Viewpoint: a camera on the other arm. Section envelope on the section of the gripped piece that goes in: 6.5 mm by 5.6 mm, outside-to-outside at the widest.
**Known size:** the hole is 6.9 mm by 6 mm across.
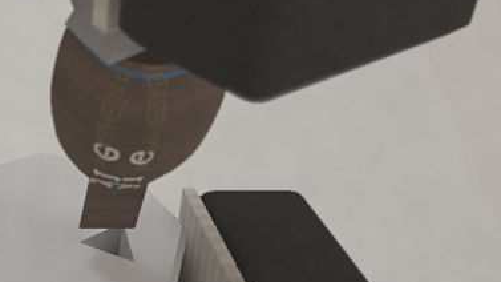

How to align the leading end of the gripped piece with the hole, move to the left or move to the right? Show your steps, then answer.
Tip at [104, 216], hole at [112, 241]
Gap along the axis ≈ 4.1 mm
Pushed straight in, it lands at [101, 242]
Its miss has a component of 10.8 px to the left
Scale that way ≈ 8.52 px/mm
Offset = 10.8 / 8.52 = 1.3 mm
So: Right

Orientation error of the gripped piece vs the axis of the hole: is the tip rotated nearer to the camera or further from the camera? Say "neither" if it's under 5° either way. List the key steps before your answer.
If it were straight, the gripped piece would be seen about 50° from end-on
It's seen about 38° from end-on
Its tail end leans 50 - 38 = 12° nearer to the camera, so its tip points further from the camera
So: Further

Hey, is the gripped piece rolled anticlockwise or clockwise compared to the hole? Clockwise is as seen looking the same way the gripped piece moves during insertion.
Anticlockwise

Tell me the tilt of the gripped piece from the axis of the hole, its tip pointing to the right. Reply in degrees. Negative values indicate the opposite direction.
-4
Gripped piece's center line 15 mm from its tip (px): [126, 128]
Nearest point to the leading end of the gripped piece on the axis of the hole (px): [115, 215]
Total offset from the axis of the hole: 1.3 mm
